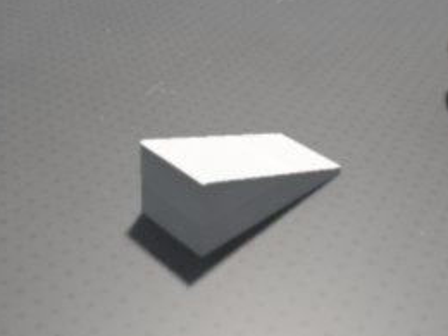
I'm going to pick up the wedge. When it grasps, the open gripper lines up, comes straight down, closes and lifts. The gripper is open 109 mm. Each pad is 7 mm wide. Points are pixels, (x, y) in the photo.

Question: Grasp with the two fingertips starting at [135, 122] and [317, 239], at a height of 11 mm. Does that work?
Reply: Yes.
